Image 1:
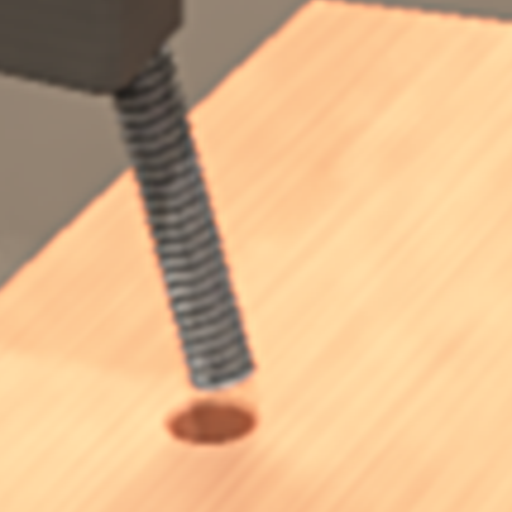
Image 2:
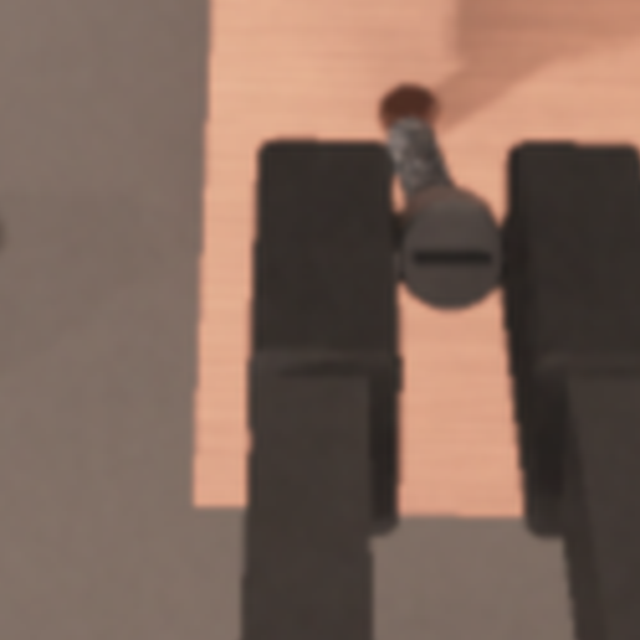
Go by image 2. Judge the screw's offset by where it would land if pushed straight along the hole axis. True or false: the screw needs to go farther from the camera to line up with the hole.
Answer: False
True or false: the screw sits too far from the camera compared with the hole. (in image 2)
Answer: True
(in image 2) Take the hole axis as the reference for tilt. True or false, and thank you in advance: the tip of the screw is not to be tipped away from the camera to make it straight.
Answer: True
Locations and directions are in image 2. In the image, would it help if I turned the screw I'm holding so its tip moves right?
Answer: Yes
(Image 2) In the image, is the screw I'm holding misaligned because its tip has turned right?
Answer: No
